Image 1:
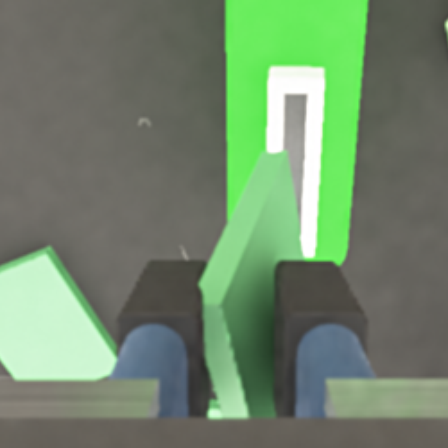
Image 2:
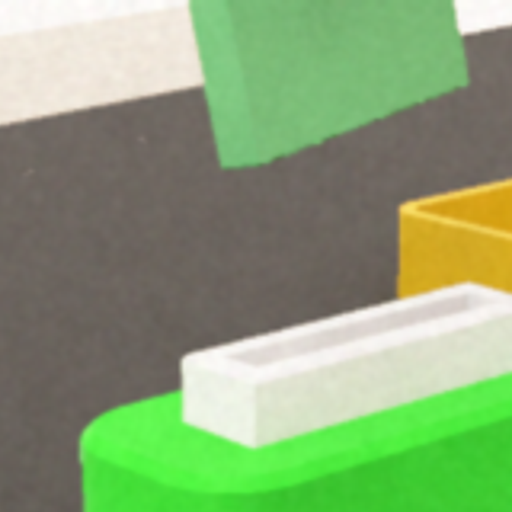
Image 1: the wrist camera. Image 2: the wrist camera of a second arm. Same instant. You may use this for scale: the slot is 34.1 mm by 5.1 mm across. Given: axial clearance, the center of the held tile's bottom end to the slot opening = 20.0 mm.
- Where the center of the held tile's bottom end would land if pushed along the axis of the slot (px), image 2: (349, 331)
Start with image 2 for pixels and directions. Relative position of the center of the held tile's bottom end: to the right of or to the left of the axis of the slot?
Left
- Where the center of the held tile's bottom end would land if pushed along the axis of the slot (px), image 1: (291, 184)
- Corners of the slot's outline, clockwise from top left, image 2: (221, 356), (468, 291), (504, 301), (256, 368)
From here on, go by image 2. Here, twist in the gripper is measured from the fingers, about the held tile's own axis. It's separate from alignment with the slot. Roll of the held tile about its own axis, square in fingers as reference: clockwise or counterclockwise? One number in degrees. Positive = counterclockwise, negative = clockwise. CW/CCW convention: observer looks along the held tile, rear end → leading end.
11
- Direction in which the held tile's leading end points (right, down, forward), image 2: [0.20, 0.89, 0.40]
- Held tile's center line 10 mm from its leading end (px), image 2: (331, 15)
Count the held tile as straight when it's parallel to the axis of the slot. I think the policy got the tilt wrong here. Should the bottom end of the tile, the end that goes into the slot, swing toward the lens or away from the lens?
away
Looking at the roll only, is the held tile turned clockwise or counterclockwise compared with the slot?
Counterclockwise
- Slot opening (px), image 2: (368, 327)
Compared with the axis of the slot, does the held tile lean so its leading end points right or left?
Right
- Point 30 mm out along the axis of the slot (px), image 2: (373, 12)
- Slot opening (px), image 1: (292, 173)
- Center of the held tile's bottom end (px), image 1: (289, 230)
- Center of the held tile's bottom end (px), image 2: (351, 125)
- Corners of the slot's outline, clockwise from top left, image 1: (282, 92), (309, 92), (301, 246), (278, 245)
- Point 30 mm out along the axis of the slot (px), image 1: (289, 245)
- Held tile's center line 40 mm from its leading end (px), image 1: (235, 373)
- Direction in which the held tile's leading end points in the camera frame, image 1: [0.25, -0.65, 0.72]
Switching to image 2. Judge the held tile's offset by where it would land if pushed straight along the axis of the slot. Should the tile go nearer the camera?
No
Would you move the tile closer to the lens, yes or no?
No
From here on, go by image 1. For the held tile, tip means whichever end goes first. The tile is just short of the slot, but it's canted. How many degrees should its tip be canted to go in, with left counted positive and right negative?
+11°
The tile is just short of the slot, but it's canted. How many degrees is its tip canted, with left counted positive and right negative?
-11°
